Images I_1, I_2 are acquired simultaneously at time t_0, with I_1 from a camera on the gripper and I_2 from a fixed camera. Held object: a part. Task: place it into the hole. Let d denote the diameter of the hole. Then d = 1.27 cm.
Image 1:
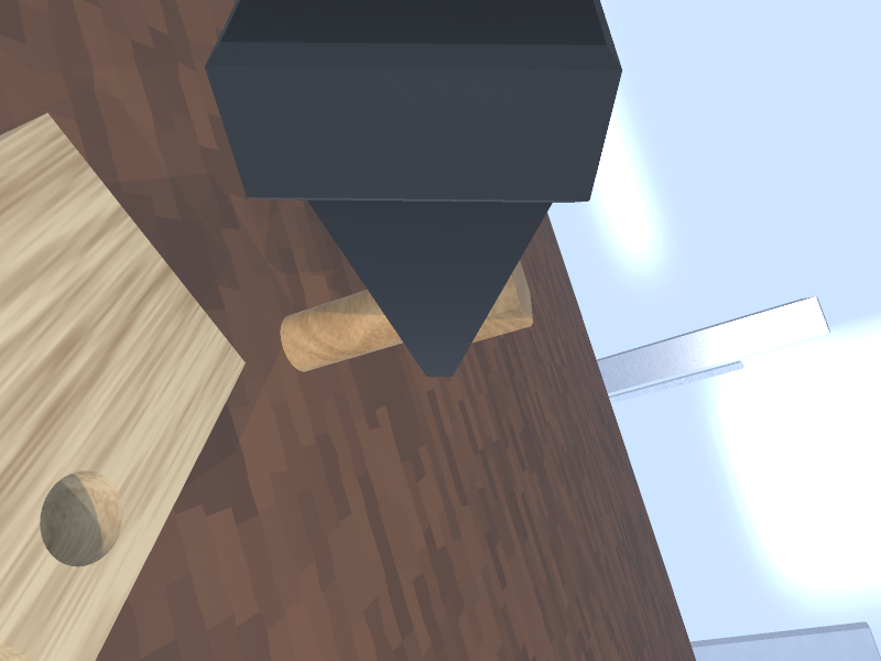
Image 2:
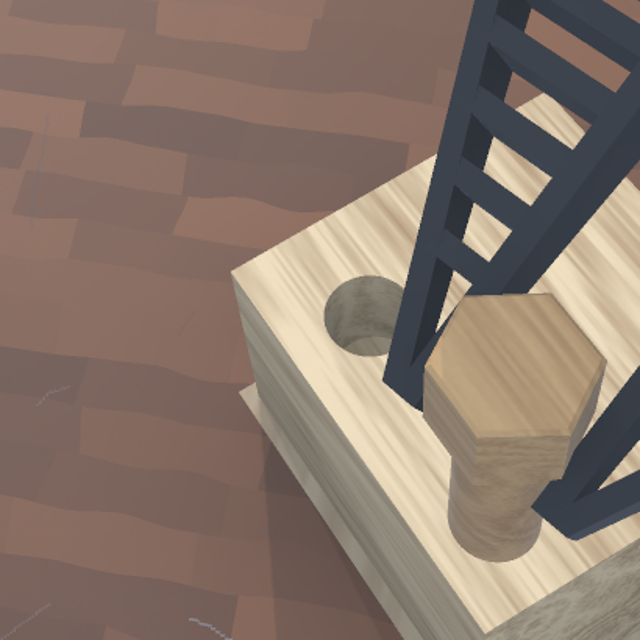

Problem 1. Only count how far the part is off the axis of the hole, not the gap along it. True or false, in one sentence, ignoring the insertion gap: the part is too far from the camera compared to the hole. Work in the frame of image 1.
True, it is too far from the camera.
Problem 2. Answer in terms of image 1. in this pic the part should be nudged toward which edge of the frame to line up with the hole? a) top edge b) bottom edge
b
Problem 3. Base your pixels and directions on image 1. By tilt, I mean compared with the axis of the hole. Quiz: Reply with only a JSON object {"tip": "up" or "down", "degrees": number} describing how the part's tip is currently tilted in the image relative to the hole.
{"tip": "down", "degrees": 2}
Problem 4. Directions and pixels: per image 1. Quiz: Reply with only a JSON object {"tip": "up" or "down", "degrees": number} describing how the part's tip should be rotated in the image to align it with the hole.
{"tip": "up", "degrees": 2}
